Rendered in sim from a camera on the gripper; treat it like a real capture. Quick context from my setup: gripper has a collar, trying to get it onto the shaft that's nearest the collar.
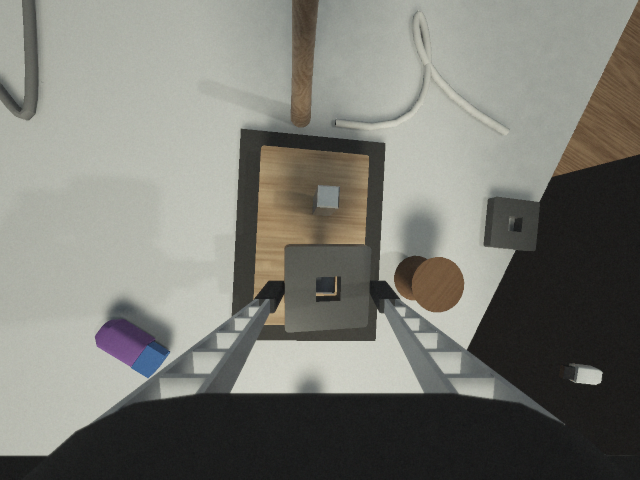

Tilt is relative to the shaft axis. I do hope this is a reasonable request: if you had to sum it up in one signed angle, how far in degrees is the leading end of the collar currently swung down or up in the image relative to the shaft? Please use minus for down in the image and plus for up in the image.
+8°
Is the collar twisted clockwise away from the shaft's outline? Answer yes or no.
No
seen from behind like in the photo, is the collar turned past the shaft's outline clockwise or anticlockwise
anticlockwise
